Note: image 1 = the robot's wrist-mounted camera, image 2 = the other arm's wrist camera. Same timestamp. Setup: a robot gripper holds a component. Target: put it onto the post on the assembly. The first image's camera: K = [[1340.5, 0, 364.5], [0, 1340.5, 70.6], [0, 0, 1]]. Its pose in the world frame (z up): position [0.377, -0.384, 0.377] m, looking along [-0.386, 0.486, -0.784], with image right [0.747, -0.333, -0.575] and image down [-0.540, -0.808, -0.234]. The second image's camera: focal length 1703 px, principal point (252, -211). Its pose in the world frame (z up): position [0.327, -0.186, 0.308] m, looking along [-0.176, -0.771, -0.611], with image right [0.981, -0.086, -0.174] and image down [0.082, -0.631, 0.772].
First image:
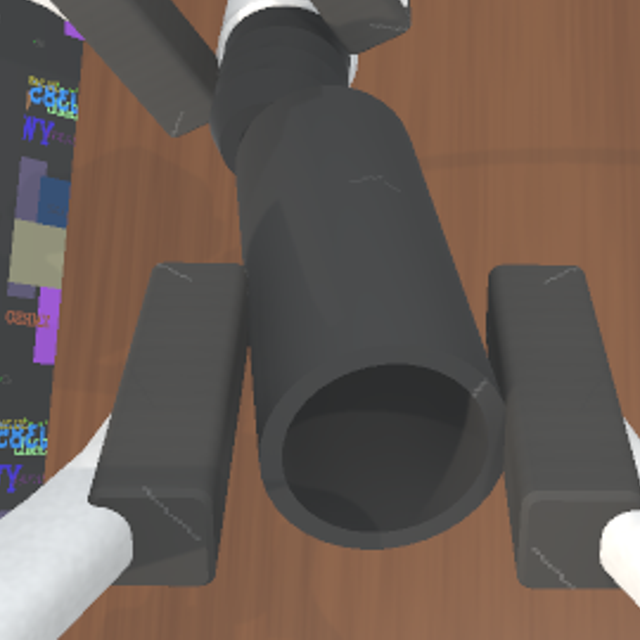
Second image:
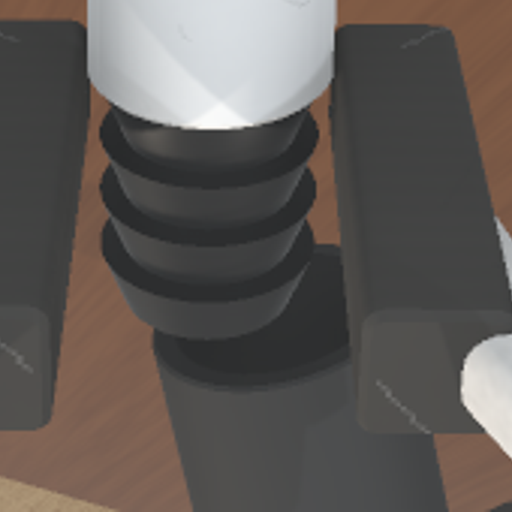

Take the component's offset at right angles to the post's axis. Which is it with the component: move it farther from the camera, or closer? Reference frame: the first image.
Move it farther from the camera, 1.2 mm.
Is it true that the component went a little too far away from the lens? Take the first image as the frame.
No
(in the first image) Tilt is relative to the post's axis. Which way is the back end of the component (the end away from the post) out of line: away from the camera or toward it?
Toward it
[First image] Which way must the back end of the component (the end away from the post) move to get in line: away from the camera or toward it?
Away from the camera
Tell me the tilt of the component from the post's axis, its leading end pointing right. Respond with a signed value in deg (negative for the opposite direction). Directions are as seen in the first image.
-8
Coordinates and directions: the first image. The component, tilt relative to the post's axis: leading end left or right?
Left
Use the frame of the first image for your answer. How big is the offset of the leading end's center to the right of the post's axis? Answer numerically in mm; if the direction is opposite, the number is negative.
6.1
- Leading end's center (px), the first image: (325, 165)
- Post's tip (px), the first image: (274, 147)
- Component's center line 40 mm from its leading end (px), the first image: (370, 376)
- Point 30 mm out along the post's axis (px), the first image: (246, 329)
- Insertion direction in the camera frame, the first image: [0.03, -0.55, 0.83]
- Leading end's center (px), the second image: (276, 310)
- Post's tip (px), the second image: (206, 288)
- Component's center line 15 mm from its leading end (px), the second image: (312, 469)
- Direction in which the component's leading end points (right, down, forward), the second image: [-0.20, -0.95, -0.24]
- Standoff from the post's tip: 3.9 mm
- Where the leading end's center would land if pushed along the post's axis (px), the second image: (277, 268)
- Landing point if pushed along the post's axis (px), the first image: (326, 145)
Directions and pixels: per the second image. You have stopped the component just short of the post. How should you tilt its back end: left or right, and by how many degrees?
Left, 13°
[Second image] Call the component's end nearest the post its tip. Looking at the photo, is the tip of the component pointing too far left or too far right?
It's pointing too far left.
